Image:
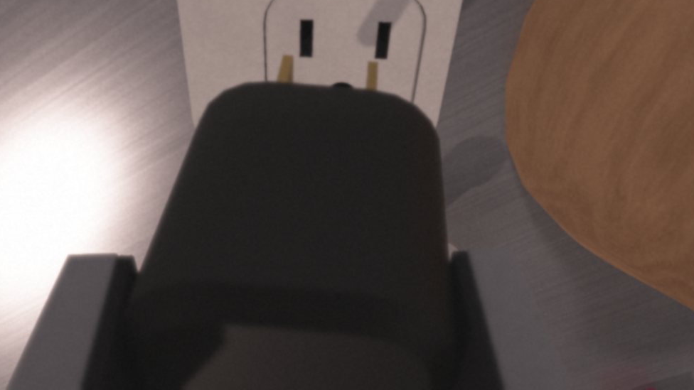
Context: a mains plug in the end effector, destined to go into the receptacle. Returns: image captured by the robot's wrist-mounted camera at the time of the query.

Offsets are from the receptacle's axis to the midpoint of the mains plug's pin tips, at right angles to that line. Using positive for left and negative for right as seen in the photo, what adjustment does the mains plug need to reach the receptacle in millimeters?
-3 mm

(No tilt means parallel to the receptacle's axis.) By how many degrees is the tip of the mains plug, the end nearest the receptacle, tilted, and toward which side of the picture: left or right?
6.9° to the right

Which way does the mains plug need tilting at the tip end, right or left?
Left

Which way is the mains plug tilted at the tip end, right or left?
Right
